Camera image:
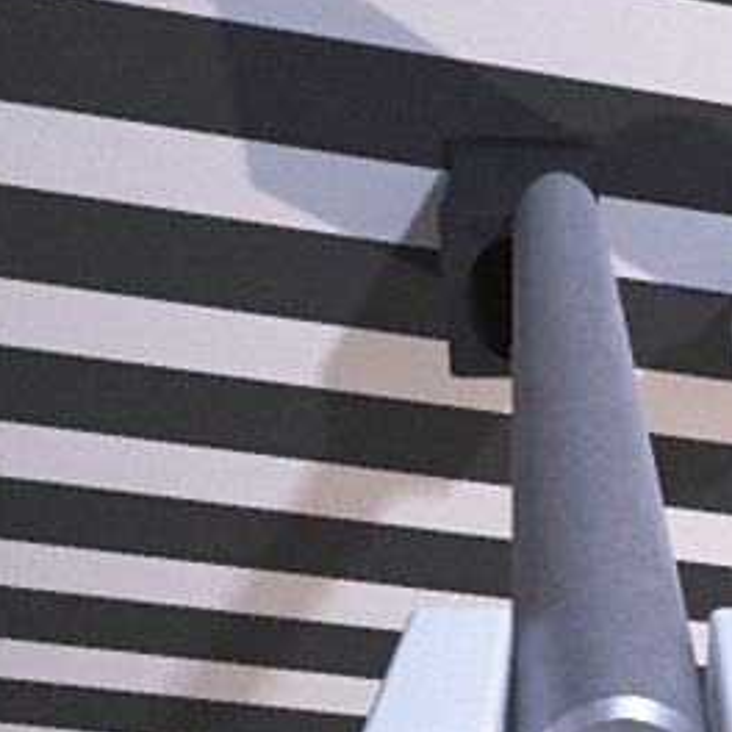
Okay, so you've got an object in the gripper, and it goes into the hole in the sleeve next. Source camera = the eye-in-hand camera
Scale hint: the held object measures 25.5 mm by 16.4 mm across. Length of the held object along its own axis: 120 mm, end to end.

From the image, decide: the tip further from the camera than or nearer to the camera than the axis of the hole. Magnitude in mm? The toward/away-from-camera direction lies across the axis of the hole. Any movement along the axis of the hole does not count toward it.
16.1 mm nearer
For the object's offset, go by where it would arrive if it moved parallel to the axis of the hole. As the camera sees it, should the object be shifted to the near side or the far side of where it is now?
the far side
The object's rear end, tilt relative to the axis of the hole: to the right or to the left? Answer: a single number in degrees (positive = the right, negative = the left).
4
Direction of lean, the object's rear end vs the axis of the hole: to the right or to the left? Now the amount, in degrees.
4° right
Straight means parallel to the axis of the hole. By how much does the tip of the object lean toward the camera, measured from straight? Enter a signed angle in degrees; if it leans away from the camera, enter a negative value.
-7°
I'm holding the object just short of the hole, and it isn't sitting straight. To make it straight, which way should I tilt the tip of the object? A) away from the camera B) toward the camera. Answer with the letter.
B
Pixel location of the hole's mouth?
(514, 302)
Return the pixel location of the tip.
(559, 240)
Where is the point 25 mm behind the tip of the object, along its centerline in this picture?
(565, 300)
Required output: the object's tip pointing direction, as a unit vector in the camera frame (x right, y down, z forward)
[-0.08, -0.50, 0.86]
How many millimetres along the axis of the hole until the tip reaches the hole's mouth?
3.4 mm
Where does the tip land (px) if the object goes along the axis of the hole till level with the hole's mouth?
(559, 231)
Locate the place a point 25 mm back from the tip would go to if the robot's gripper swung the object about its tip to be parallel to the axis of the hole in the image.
(551, 316)
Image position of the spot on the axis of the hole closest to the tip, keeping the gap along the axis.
(513, 312)
